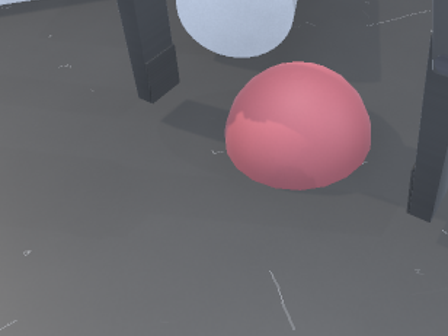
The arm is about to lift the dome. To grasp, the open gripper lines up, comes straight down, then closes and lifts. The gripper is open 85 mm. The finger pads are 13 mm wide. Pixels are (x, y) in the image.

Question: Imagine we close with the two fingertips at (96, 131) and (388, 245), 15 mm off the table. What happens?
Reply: The fingers miss it, and close on air.
